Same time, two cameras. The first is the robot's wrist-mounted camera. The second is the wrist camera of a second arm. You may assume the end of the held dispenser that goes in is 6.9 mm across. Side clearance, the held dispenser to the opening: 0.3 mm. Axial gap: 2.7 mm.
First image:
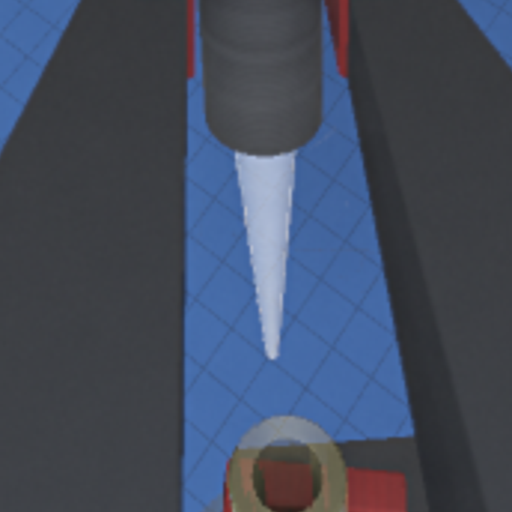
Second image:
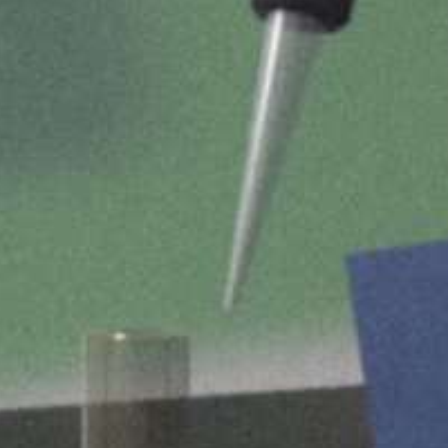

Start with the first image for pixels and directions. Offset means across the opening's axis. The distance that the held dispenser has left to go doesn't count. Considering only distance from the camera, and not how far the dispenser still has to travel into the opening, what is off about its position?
It is too far from the camera

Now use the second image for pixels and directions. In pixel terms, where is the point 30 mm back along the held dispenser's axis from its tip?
(287, 62)

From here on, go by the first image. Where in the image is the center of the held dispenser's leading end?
(272, 353)

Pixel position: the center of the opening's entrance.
(287, 476)

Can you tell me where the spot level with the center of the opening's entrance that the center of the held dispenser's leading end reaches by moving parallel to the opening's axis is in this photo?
(273, 364)

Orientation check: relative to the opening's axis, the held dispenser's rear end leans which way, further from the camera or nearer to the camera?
further

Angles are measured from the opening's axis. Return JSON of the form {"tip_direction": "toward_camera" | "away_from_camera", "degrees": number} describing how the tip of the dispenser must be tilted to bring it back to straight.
{"tip_direction": "away_from_camera", "degrees": 12}

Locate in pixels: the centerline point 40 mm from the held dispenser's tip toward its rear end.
(262, 79)

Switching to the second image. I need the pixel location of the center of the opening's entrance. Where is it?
(136, 331)

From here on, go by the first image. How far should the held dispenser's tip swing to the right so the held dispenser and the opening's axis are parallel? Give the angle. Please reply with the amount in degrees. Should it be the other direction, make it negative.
+2

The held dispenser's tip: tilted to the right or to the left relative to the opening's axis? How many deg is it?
left, 2°

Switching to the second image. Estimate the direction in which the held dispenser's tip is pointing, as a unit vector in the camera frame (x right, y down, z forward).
[-0.22, 0.97, 0.09]

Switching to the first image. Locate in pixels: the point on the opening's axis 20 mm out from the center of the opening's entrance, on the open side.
(279, 391)

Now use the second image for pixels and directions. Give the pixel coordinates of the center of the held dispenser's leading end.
(230, 308)

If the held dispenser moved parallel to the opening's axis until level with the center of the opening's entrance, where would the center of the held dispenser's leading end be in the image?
(229, 330)
